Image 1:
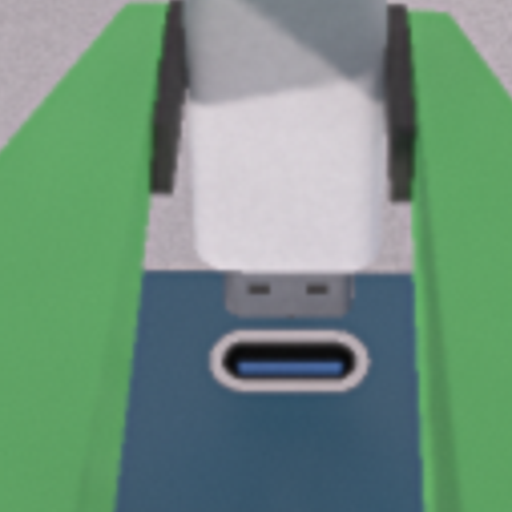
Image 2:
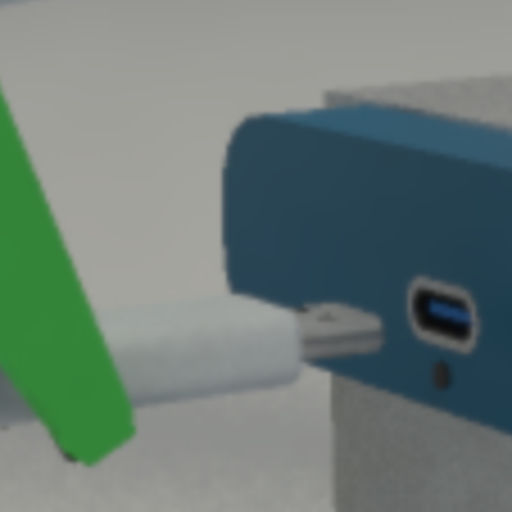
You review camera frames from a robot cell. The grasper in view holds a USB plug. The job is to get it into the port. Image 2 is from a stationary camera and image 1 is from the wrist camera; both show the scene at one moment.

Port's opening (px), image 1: (289, 361)
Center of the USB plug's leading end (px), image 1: (289, 302)
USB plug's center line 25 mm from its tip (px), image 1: (286, 57)
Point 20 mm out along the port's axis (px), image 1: (287, 178)
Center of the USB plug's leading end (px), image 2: (358, 326)
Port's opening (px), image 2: (442, 314)
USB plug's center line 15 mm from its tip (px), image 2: (158, 352)
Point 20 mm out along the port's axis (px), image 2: (181, 348)
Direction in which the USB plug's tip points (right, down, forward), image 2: [0.84, -0.05, 0.55]
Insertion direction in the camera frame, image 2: [0.84, -0.05, 0.55]
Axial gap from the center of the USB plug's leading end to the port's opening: 6.7 mm
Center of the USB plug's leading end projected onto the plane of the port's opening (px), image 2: (442, 315)
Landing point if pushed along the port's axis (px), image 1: (289, 360)
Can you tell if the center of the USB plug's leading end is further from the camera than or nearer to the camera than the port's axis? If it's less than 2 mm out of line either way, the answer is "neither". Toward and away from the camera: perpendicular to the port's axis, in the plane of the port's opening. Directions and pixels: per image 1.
neither
